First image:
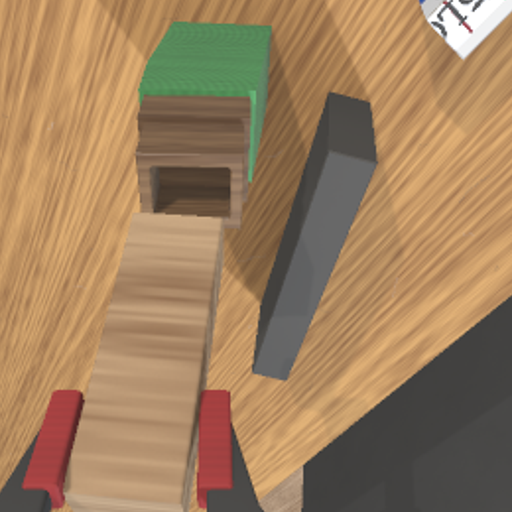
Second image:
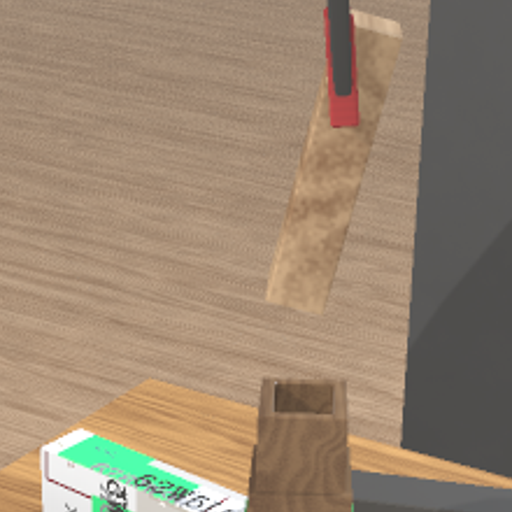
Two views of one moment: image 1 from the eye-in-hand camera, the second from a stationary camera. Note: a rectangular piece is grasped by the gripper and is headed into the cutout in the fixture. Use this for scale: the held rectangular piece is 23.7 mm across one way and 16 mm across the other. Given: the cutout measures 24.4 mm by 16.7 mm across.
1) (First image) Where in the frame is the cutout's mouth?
(190, 193)
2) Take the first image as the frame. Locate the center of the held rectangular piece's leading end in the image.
(179, 237)
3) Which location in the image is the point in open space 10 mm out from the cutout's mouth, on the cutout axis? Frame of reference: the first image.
(188, 210)
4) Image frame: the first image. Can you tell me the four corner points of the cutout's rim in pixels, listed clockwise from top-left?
(149, 166), (230, 168), (229, 218), (153, 217)
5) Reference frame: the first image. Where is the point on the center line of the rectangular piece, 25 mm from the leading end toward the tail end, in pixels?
(165, 310)
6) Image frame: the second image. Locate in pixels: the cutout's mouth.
(303, 397)
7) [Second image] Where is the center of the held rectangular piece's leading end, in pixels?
(295, 293)
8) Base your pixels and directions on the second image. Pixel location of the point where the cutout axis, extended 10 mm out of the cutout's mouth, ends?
(305, 363)
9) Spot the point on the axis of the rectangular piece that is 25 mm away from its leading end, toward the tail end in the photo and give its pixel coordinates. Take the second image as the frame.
(319, 208)
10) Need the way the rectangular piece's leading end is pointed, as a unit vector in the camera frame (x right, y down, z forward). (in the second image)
[-0.28, 0.90, 0.33]
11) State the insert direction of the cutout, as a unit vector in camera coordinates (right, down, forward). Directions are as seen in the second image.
[-0.06, 0.96, 0.28]
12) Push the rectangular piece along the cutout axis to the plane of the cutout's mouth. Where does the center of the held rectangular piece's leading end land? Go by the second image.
(291, 398)
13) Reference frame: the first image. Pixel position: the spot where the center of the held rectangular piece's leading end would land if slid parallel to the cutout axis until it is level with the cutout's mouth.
(187, 183)
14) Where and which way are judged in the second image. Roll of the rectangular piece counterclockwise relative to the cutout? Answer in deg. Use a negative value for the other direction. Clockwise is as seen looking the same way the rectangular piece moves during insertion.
+0.2
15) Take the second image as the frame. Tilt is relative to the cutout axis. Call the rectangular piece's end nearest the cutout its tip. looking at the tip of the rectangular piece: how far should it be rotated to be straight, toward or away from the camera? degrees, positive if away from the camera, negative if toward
-4.4°
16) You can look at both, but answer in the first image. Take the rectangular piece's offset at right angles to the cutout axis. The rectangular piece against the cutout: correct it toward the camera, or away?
away
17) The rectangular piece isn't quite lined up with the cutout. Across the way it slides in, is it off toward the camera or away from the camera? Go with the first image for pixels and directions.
toward
